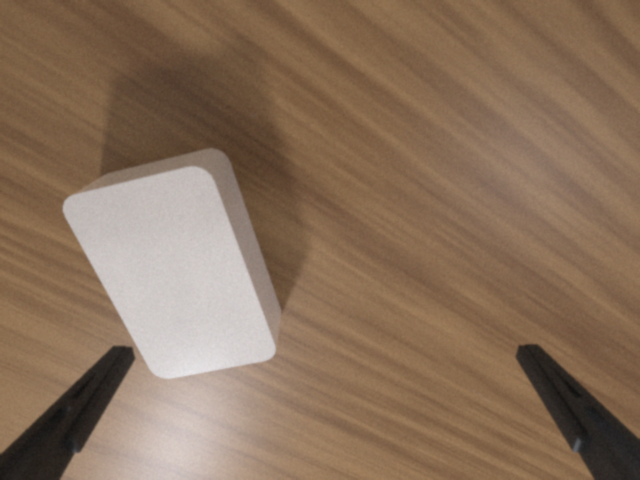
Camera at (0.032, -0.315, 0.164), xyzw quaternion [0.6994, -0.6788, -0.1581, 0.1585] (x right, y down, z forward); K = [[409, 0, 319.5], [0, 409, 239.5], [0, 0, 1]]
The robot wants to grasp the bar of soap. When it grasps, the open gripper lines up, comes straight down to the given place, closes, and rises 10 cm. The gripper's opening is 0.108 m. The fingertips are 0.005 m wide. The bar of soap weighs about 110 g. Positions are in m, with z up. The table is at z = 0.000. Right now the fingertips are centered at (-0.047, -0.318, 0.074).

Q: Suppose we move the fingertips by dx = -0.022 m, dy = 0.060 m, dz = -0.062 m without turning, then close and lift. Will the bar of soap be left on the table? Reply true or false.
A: false

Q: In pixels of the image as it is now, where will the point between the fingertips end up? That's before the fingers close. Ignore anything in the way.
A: (185, 290)
